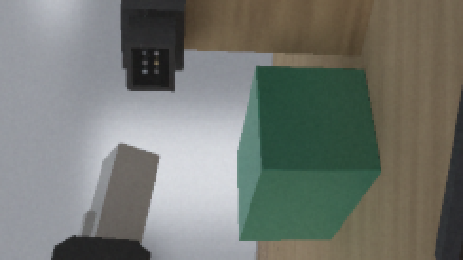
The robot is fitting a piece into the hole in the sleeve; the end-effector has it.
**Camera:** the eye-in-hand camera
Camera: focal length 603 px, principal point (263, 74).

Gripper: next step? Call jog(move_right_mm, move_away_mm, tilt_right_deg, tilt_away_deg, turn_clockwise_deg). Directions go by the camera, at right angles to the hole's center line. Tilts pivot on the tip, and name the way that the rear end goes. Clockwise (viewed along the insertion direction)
jog(1.7, 2.3, 7, -26, -23)
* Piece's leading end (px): (131, 156)
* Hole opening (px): (150, 68)
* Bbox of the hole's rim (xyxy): [131, 48, 168, 86]
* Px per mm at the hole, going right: 4.6
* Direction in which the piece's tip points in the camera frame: [0.11, -0.86, 0.50]
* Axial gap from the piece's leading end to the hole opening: 30.4 mm
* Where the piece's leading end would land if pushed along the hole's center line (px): (143, 58)
